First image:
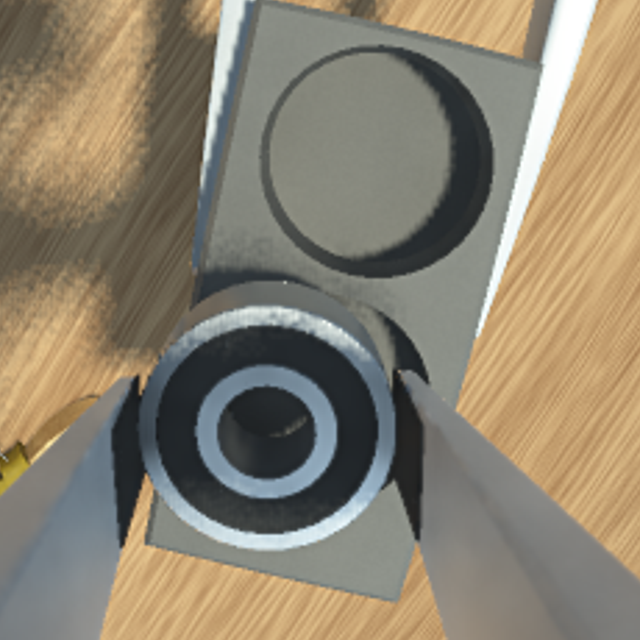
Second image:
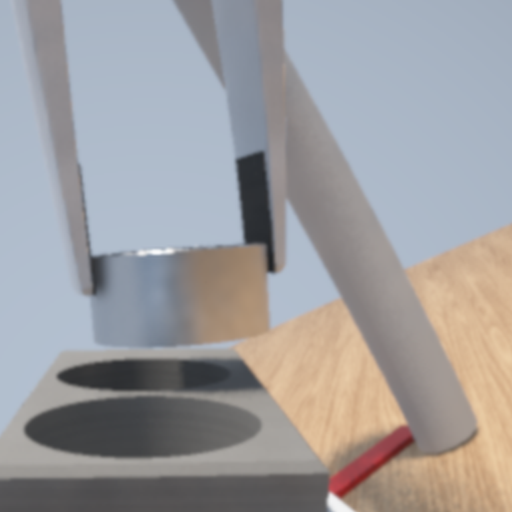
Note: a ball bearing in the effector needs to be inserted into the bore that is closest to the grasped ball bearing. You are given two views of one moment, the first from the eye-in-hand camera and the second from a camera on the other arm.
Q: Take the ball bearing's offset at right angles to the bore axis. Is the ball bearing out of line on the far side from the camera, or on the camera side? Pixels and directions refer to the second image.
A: On the camera side, 2.1 mm.
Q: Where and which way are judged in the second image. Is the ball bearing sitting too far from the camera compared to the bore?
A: No
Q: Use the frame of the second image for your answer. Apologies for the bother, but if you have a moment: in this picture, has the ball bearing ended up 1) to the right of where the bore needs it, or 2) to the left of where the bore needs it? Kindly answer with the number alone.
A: 1
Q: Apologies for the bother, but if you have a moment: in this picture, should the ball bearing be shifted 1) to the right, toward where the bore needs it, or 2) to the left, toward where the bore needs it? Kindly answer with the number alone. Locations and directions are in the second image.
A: 2
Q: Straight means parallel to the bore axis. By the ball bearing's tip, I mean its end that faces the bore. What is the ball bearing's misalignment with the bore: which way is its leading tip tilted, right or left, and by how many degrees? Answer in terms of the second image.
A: Right, 4 degrees
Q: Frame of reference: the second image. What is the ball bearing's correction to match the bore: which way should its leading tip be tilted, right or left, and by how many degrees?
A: Left, 4 degrees
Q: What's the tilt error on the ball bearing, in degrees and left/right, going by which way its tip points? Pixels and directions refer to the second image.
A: 4° right
